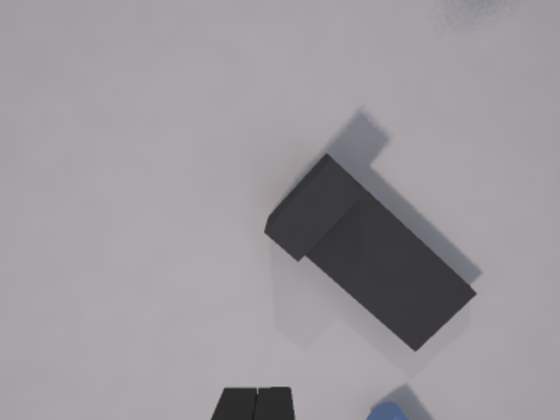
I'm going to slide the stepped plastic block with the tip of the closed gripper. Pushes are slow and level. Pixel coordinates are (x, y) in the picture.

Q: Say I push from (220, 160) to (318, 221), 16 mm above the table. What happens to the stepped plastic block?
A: It slides along with almost no turn.

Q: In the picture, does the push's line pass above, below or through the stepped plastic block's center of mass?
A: Through it

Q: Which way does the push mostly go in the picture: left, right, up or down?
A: right
